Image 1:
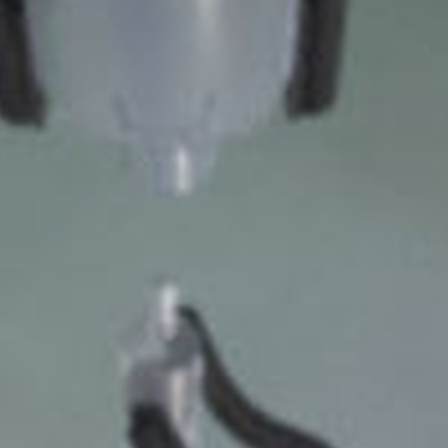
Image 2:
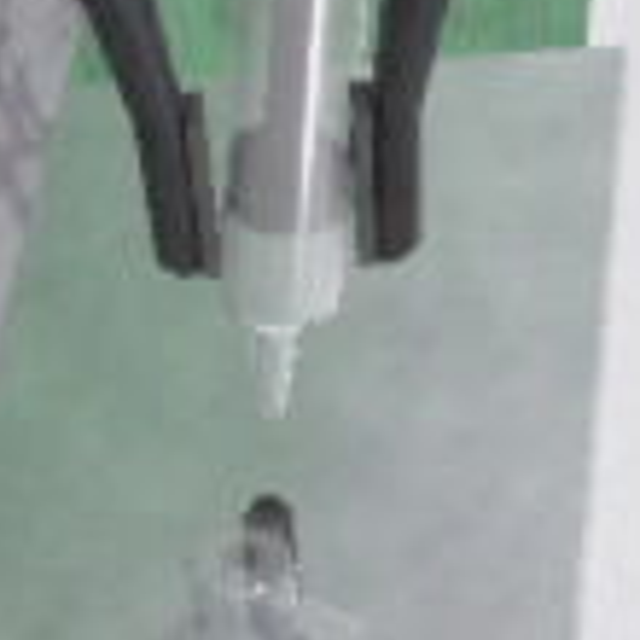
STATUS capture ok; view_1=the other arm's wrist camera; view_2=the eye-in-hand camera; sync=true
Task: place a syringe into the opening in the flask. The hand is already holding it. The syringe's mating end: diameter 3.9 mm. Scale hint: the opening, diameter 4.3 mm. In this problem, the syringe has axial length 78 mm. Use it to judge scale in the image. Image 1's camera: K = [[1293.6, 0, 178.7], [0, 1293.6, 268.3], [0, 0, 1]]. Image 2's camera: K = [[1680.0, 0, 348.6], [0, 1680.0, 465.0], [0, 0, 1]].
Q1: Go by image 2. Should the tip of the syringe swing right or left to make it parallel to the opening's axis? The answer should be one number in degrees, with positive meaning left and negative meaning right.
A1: -8

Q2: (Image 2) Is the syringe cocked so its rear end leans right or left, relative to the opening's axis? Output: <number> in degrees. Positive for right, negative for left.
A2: 8

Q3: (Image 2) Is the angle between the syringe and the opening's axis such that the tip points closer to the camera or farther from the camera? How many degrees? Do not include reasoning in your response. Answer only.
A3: 0°
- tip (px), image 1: (164, 281)
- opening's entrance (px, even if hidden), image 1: (167, 161)
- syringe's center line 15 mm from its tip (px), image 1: (161, 355)
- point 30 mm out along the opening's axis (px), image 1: (172, 303)
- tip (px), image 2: (269, 406)
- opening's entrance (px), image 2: (240, 557)
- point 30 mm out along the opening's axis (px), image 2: (214, 310)
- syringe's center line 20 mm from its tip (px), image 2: (282, 221)
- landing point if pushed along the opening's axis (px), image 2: (282, 556)
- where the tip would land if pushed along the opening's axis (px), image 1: (160, 189)

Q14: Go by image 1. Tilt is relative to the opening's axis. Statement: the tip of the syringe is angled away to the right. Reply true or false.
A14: true
